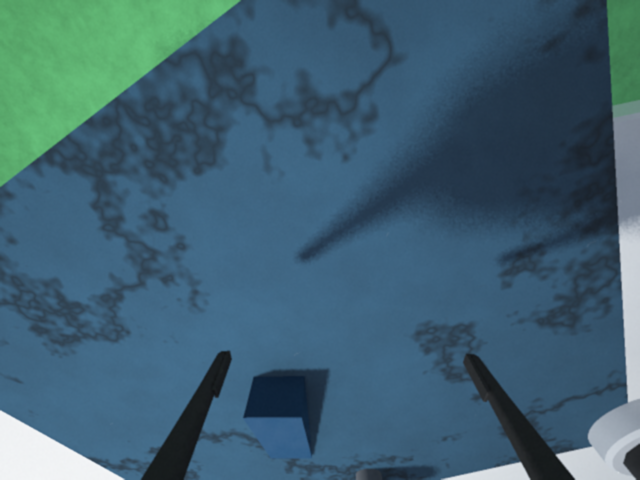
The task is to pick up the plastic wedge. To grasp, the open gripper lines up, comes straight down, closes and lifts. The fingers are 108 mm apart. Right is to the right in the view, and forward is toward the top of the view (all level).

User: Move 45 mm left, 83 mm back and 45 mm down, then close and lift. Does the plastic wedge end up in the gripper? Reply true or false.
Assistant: false
